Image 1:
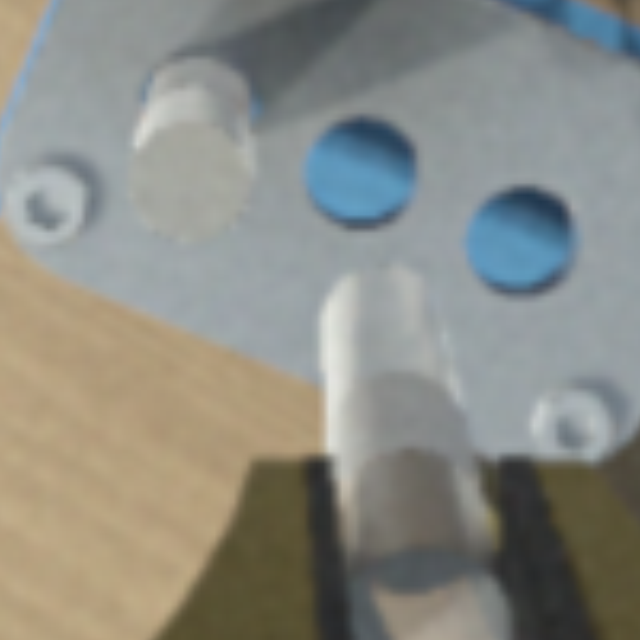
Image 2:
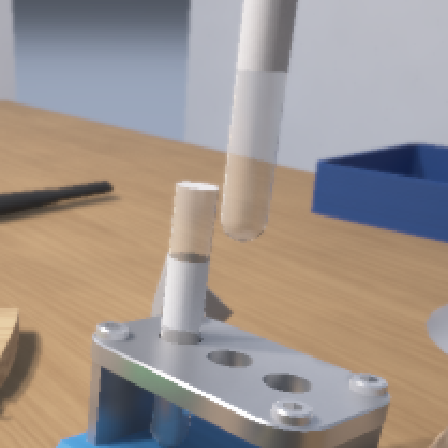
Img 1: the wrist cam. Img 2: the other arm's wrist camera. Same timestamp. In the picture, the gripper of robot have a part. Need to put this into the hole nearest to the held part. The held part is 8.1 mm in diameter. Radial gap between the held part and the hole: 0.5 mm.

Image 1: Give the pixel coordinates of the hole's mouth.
(362, 173)

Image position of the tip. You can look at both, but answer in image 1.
(380, 308)

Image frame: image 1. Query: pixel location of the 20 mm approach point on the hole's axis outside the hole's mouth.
(374, 229)

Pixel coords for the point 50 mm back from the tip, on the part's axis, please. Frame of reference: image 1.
(417, 584)

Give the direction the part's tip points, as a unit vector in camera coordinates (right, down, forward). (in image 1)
[0.01, -0.23, 0.97]

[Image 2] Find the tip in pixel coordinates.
(241, 240)

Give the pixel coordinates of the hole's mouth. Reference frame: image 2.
(230, 358)

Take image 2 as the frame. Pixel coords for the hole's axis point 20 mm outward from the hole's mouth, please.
(245, 256)

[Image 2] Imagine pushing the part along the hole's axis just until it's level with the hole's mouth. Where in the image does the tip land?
(224, 366)

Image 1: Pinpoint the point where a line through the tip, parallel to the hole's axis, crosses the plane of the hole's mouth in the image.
(365, 234)

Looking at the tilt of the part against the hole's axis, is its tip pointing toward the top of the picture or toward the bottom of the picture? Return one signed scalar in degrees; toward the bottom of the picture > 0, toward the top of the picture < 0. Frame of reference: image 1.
-1

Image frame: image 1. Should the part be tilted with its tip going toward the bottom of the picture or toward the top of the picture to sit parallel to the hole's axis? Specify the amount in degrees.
Down, 1 degree

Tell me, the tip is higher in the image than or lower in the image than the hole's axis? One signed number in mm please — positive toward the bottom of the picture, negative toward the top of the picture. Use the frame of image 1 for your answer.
5
